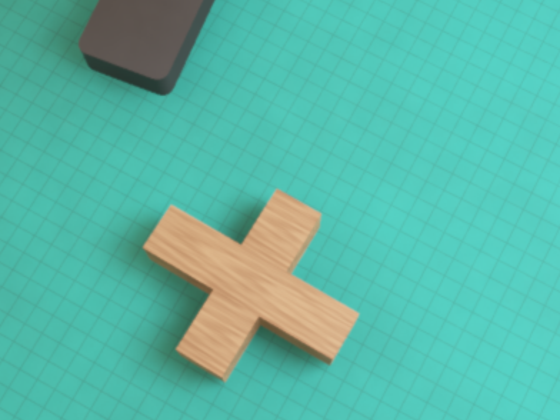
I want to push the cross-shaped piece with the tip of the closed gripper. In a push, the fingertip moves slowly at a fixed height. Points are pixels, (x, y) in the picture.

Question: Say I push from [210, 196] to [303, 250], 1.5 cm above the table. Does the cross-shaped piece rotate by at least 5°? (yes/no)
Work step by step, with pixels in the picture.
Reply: In the picture, it goes mostly right.
The center of mass is at [251, 285].
The push's line passes above the center of mass.
Pushing right, above the center of mass, turns it clockwise.
Answer: yes
